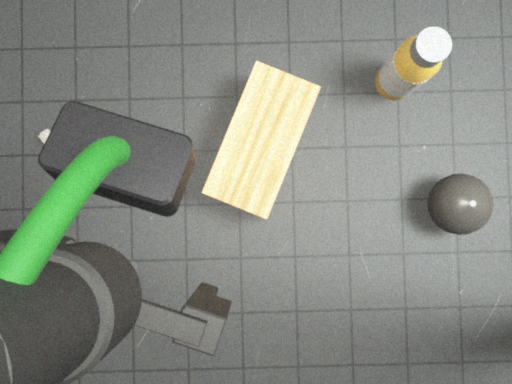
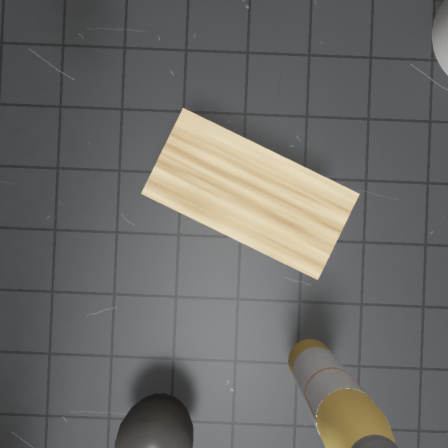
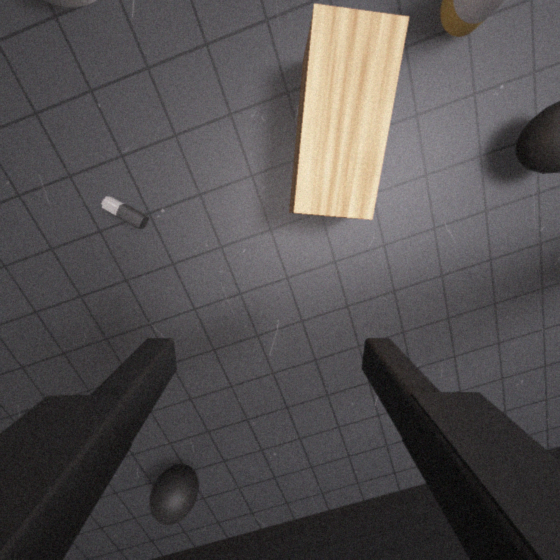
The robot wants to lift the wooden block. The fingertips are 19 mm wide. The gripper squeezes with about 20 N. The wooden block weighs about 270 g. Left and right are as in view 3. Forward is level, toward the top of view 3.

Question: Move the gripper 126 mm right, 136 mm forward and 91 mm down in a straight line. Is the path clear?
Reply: No.
